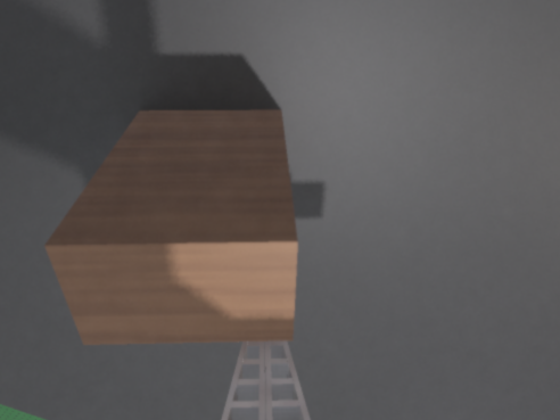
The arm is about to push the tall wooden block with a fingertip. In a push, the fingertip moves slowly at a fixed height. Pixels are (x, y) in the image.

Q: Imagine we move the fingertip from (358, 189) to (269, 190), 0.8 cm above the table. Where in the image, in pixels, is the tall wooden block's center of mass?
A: (202, 204)

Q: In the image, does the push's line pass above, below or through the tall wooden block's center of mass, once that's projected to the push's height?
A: Below it

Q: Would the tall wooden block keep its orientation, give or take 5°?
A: No
